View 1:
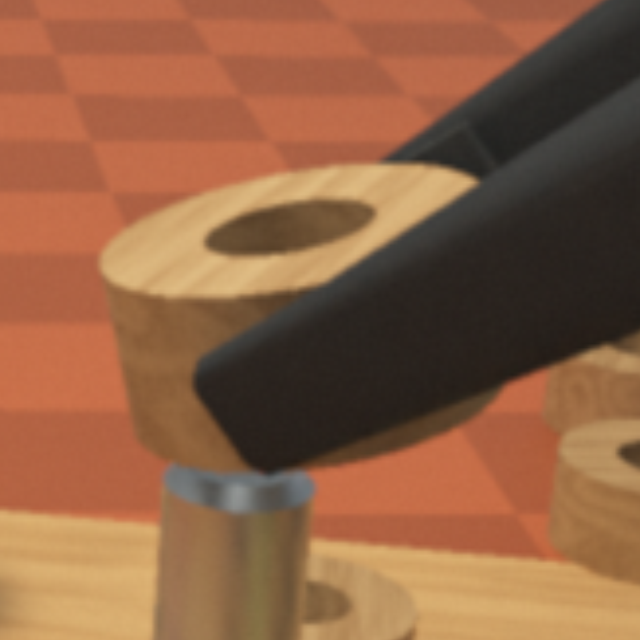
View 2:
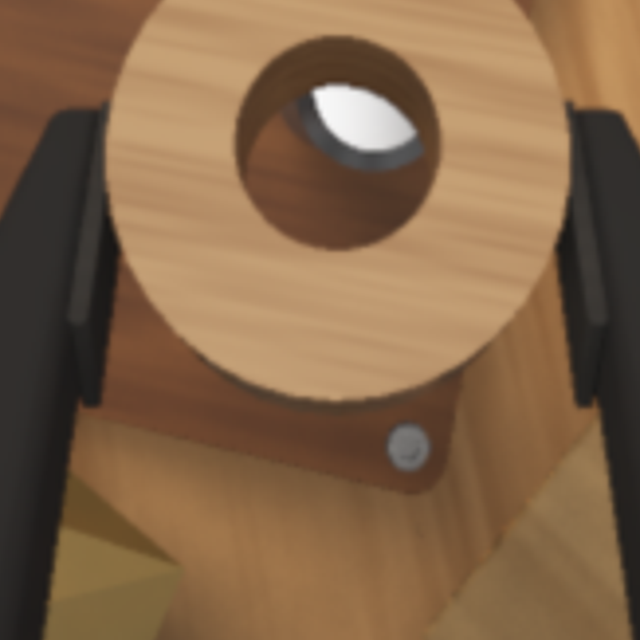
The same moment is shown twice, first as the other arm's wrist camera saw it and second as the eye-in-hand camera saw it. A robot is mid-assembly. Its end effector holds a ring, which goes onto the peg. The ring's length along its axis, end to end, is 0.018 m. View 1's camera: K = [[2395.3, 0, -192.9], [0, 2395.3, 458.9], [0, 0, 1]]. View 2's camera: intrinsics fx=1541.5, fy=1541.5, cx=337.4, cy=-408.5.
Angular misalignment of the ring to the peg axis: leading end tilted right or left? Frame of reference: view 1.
right

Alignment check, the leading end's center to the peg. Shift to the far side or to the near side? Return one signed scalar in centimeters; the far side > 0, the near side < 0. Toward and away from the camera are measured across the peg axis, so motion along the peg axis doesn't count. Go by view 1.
0.61

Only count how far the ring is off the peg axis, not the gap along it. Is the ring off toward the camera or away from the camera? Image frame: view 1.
toward the camera
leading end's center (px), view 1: (318, 397)
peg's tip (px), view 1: (240, 463)
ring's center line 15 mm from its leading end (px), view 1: (293, 252)
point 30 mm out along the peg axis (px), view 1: (263, 179)
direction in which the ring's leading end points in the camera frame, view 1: [0.23, 0.91, 0.35]
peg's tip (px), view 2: (375, 86)
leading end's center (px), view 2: (337, 182)
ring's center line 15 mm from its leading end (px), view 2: (337, 146)
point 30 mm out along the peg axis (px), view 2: (410, 83)
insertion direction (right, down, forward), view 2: [-0.07, 0.31, 0.95]
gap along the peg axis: 1.02 cm
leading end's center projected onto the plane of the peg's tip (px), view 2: (330, 177)
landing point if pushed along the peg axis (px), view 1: (309, 493)

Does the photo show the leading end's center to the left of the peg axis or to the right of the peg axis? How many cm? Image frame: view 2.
left, 0.43 cm
